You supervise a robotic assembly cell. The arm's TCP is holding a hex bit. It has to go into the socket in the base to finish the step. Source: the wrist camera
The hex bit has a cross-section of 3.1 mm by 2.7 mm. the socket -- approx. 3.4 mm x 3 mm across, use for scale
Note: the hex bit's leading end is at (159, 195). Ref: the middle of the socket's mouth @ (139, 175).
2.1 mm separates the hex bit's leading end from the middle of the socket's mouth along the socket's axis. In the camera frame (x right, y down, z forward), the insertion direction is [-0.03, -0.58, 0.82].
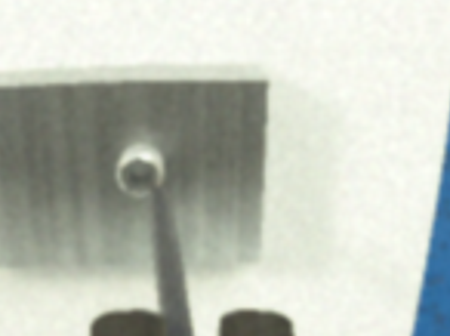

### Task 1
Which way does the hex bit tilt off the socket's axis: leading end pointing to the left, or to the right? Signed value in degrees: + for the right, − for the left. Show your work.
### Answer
Leading end at (159, 195)
20 mm back along its center line: (169, 275)
If it were straight, that would be at (154, 273)
The difference has a component of 15.2 px to the right
At about 9.74 px/mm, that's 15.2 / 9.74 = 1.6 mm
Its tail end leans asin(1.6 / 20) = 5° that way, so its leading end points to the left
So: -5

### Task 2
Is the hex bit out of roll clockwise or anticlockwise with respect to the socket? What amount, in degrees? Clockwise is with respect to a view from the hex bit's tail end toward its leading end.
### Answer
Hard to tell from this view: somewhere between 35° clockwise and 2° clockwise. I'd look again from closer, or from another side.

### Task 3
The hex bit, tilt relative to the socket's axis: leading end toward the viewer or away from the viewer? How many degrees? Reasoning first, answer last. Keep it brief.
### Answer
Leading end at (159, 195)
20 mm back along its center line: (169, 275)
If it were straight, that would be at (154, 273)
The difference has a component of 1.3 px away from the viewer
At about 8.44 px/mm, that's 1.3 / 8.44 = 0.2 mm
Its tail end leans asin(0.2 / 20) = 1° that way, so its leading end points toward the viewer
So: toward, 1°

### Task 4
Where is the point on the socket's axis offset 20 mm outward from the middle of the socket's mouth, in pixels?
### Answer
(130, 248)

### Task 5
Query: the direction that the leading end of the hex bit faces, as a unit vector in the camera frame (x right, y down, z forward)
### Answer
[-0.10, -0.59, 0.80]

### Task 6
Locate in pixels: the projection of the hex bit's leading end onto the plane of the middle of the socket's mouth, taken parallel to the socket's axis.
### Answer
(159, 188)
